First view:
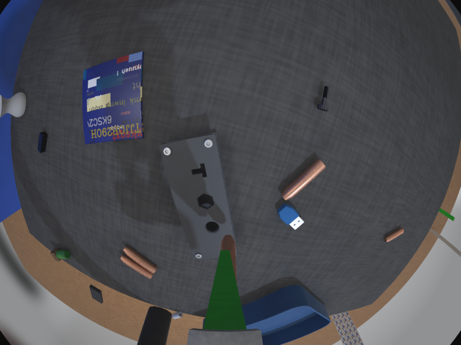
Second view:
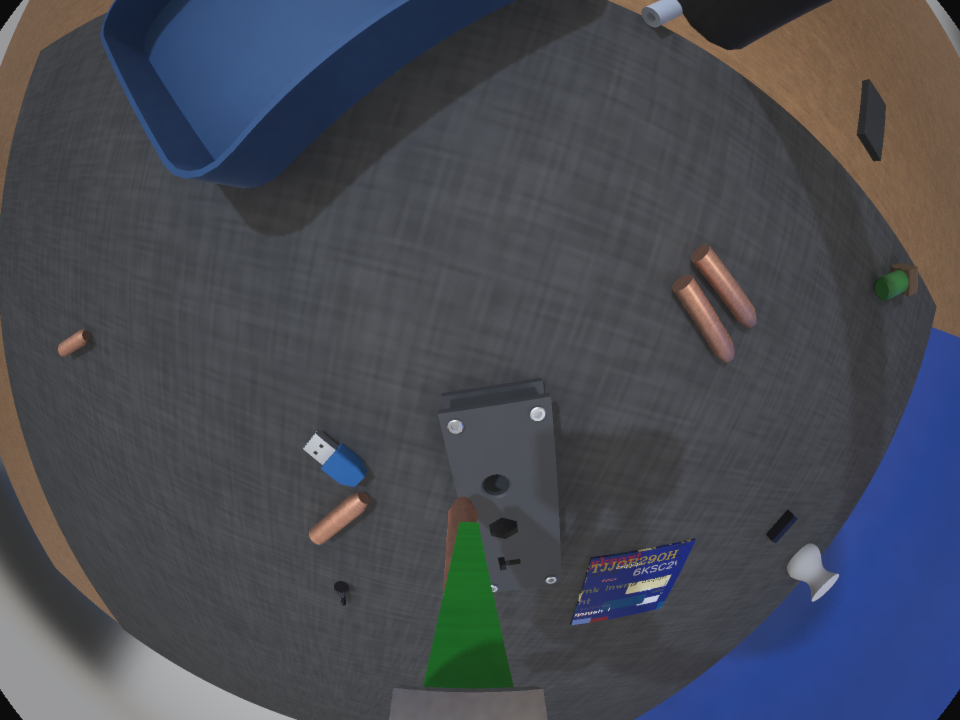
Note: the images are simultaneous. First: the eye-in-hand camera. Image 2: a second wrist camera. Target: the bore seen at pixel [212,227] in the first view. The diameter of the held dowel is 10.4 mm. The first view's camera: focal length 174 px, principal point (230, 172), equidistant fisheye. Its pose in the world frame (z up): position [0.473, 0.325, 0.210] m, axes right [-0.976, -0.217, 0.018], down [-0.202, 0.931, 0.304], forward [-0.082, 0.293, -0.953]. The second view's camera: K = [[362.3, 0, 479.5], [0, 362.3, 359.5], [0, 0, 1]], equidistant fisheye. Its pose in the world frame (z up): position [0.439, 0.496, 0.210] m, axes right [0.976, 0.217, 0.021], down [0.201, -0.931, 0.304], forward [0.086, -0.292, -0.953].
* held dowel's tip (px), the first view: (228, 237)
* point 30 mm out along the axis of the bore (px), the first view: (208, 252)
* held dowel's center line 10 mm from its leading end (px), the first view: (228, 247)
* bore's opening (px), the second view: (496, 486)
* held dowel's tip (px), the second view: (463, 503)
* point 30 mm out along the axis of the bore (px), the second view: (501, 539)
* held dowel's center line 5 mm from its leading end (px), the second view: (462, 511)
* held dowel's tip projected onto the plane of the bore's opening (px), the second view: (463, 484)
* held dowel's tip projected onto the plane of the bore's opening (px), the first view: (228, 228)
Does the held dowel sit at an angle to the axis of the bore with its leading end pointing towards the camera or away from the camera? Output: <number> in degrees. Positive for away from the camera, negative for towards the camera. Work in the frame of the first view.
-3
